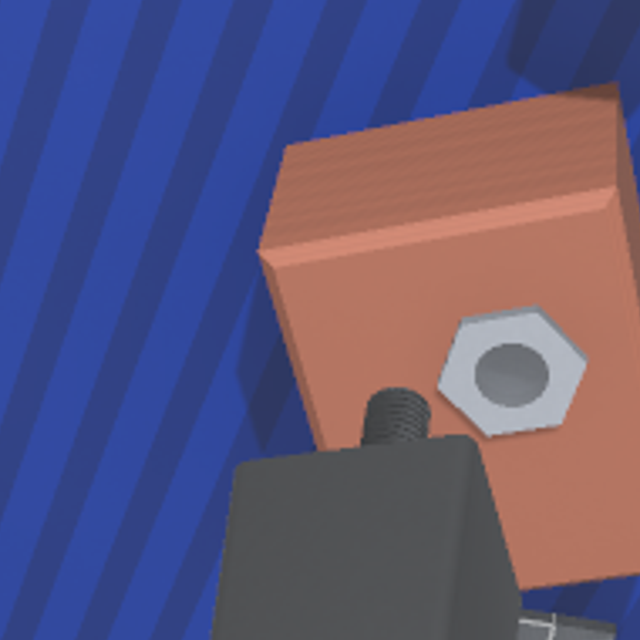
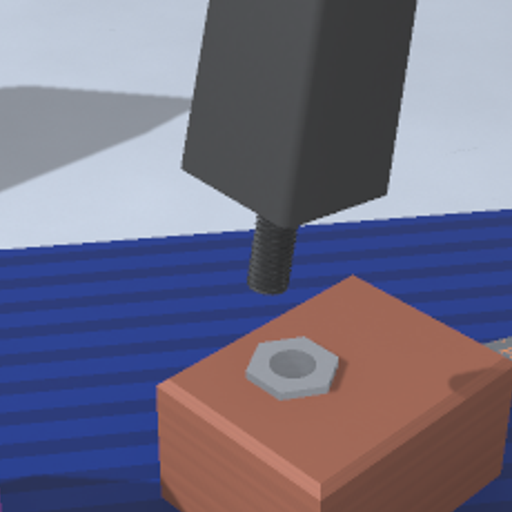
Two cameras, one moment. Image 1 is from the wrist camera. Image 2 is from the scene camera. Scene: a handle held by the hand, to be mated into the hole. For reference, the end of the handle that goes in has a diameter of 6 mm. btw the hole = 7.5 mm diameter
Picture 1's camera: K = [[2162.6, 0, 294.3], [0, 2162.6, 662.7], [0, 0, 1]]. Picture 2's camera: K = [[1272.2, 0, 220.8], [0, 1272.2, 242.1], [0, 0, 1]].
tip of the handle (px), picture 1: (398, 410)
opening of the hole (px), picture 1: (511, 375)
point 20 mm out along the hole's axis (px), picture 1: (503, 488)
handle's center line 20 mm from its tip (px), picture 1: (376, 569)
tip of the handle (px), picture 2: (267, 285)
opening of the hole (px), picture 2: (292, 363)
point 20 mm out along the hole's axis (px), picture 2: (295, 257)
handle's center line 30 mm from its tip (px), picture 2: (299, 83)
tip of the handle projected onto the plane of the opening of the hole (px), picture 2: (265, 419)
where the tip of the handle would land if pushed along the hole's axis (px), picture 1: (418, 277)
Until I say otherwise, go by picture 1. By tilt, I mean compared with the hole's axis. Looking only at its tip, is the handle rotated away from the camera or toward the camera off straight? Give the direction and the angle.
Toward the camera, 8°
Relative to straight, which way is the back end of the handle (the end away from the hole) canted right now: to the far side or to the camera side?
Far side
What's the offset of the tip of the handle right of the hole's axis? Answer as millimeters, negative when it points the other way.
-10.2
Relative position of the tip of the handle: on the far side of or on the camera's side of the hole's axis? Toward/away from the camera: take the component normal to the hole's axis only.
camera's side
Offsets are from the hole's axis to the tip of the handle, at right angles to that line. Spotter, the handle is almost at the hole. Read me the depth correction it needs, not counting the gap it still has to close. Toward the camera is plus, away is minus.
-10.0 mm
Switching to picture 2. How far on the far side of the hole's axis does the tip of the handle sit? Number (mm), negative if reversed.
-13.8
